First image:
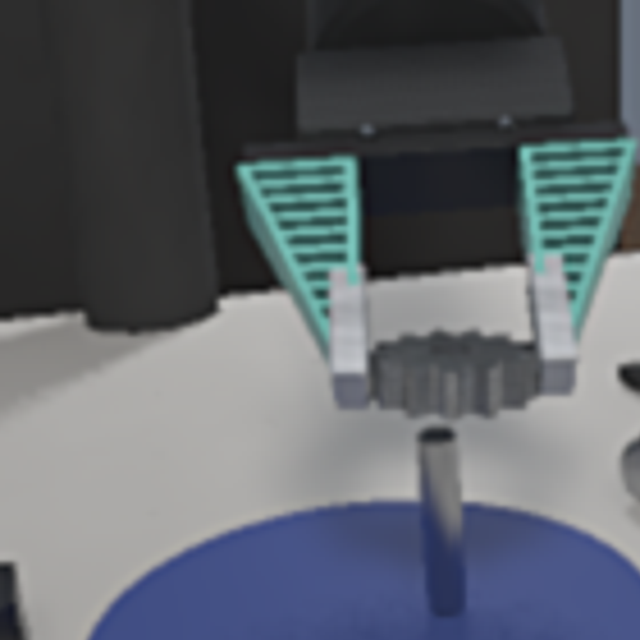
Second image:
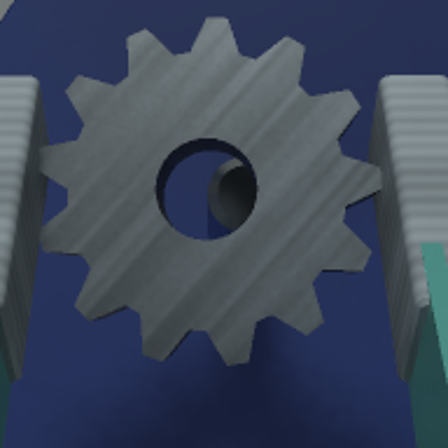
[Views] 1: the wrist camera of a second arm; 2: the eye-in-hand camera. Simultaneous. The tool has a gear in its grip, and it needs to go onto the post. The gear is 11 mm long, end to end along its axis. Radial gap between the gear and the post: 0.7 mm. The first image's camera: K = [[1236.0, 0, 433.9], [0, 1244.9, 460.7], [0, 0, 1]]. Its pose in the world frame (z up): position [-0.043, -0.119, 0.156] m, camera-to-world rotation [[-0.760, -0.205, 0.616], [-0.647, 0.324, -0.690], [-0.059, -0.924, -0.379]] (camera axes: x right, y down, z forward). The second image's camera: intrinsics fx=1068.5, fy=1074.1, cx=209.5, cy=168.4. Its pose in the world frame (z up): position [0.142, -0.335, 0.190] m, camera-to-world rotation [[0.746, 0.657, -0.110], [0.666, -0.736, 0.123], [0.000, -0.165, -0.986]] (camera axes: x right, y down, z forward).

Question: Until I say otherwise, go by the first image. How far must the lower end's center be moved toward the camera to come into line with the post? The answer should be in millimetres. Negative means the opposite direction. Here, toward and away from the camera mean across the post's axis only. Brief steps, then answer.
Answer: Lower end at [453, 395], post at [436, 430]
Gap along the axis ≈ 7.7 mm
Pushed straight on, it lands at [455, 427]
Its miss has a component of 2.6 px away from the camera
Scale that way ≈ 1.55 px/mm
Offset = 2.6 / 1.55 = 1.7 mm
Answer: 1.7

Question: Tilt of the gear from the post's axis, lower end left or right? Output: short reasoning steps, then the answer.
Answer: Lower end at [453, 395]
10 mm back along its center line: [453, 352]
If it were straight, that would be at [451, 353]
The difference has a component of 2.0 px right
At about 4.43 px/mm, that's 2.0 / 4.43 = 0.5 mm
Its tail end leans asin(0.5 / 10) = 3° that way, so its lower end points left
Answer: Left
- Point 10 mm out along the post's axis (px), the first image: [433, 389]
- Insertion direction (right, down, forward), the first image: [0.06, 0.92, 0.38]
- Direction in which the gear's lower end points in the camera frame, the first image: [0.01, 0.94, 0.33]
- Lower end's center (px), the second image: [210, 197]
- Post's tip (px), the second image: [245, 193]
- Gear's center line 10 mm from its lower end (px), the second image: [206, 189]
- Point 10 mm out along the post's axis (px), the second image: [248, 181]
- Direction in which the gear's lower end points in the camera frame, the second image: [0.05, 0.11, 0.99]
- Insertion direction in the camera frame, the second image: [0.00, 0.17, 0.99]
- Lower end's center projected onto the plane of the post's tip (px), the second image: [210, 205]

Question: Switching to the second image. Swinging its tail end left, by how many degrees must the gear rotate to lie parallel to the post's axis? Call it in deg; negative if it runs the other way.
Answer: -3
